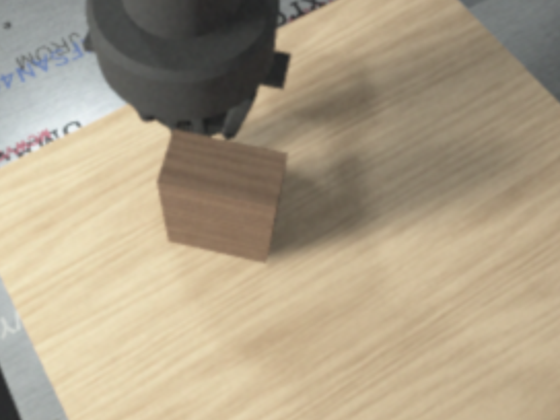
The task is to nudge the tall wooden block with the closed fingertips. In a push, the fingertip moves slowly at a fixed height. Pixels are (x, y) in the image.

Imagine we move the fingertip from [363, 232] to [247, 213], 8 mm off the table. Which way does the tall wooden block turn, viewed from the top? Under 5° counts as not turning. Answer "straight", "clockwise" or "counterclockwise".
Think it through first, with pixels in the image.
In the image, it goes mostly left.
The center of mass is at [222, 201]. Projected to the push's height, it's at [222, 224].
The push's line passes above the center of mass.
Pushing left, above the center of mass, turns it counterclockwise.
Answer: counterclockwise
